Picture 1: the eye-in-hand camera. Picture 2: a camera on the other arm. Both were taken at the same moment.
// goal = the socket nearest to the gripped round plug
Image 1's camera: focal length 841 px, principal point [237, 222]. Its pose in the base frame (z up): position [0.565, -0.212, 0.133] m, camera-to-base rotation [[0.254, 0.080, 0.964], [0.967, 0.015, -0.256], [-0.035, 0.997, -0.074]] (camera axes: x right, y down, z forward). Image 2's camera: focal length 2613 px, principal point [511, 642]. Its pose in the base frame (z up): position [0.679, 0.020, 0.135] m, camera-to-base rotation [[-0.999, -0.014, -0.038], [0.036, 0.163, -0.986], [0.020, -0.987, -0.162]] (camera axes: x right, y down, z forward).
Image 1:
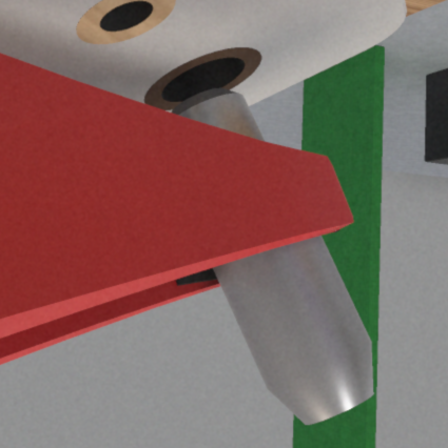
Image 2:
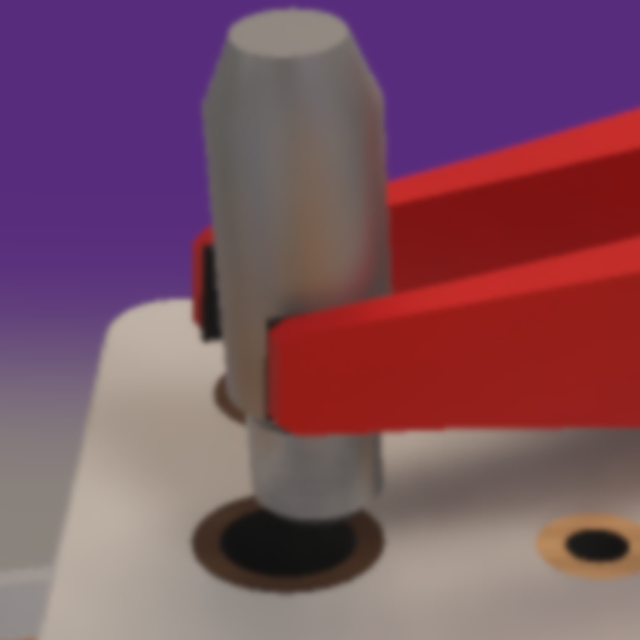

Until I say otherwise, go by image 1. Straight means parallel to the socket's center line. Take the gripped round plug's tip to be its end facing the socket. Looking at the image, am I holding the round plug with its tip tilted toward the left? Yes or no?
Yes

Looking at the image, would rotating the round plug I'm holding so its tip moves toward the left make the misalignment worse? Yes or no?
Yes

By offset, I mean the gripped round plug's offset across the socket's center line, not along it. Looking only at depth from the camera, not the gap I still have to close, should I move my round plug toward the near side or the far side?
Toward the far side.

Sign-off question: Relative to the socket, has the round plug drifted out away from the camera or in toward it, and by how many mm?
In toward the camera, 3 mm

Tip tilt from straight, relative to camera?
2° toward the camera.

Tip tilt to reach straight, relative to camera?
2° away from the camera.
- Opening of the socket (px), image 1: [203, 80]
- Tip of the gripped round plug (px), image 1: [198, 103]
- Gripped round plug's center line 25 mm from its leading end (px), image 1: [265, 247]
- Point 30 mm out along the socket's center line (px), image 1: [274, 251]
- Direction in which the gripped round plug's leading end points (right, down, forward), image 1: [-0.41, -0.90, 0.14]
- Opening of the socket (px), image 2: [288, 541]
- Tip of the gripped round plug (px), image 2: [319, 499]
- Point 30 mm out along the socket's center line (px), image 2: [283, 281]
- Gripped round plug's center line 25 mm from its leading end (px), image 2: [304, 286]
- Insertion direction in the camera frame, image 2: [-0.03, 0.83, 0.56]
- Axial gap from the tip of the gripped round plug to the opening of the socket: 4 mm
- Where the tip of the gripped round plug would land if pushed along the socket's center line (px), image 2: [319, 533]
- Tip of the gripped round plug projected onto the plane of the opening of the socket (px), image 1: [188, 79]

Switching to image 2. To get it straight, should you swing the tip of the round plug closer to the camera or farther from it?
closer

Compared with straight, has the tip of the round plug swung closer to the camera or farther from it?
farther
